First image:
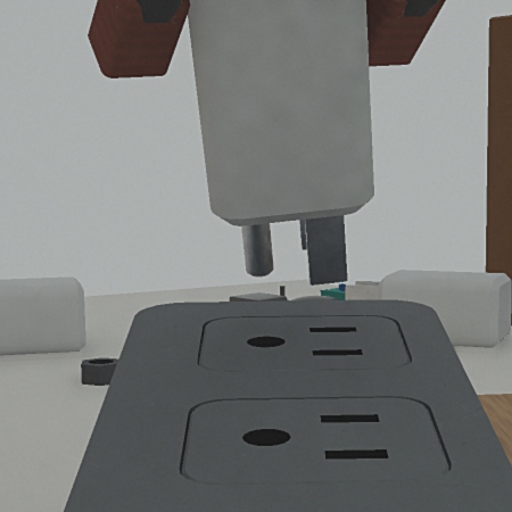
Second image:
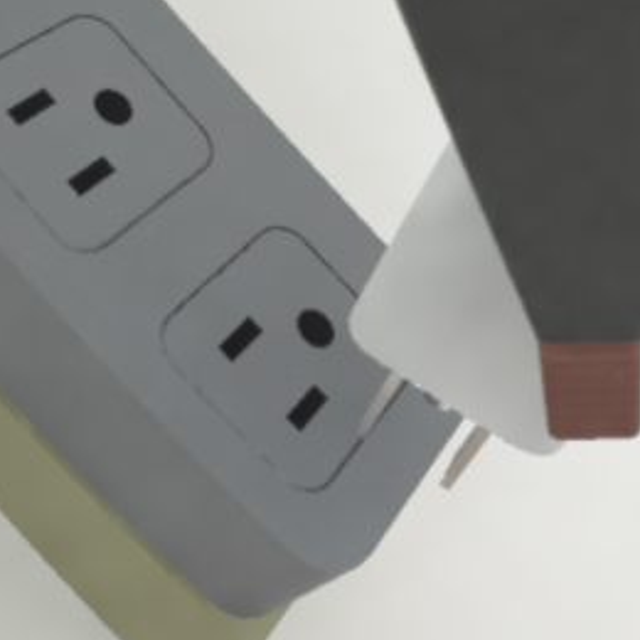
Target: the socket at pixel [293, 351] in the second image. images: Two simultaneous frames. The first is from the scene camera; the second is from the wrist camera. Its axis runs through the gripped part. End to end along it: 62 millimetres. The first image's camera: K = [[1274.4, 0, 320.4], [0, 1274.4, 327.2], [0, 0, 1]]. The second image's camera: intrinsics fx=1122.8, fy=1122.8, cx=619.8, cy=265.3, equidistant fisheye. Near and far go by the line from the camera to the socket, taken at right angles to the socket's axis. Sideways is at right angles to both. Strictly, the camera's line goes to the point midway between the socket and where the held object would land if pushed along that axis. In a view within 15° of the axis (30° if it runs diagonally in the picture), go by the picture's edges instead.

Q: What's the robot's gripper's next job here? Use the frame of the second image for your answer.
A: Tilt the gripped part's tail end 16° down in the image, pivoting on its tip. Twist it 4° clockwise, as seen from its tail end. Move the gripped part 18.2 mm up in the image and 4.2 mm towards the camera. Then slide it straight in.
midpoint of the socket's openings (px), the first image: (303, 341)
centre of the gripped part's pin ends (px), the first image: (294, 268)
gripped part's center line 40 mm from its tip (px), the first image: (275, 41)
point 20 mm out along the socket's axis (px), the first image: (302, 217)
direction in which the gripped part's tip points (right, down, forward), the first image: [0.06, 0.85, 0.52]
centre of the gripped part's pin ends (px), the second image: (422, 424)
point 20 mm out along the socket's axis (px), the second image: (373, 284)
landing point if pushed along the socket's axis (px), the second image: (391, 444)
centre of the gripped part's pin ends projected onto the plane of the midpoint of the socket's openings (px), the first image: (294, 310)
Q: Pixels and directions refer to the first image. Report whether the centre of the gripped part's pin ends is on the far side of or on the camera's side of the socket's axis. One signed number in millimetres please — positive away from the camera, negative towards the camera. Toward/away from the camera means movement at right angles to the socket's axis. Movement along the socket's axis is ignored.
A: 18.6
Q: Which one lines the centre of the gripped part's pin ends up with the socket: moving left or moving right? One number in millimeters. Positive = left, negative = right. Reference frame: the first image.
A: -1.3
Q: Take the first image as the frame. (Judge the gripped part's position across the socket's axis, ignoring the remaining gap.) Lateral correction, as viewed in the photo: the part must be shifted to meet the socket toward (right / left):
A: Right
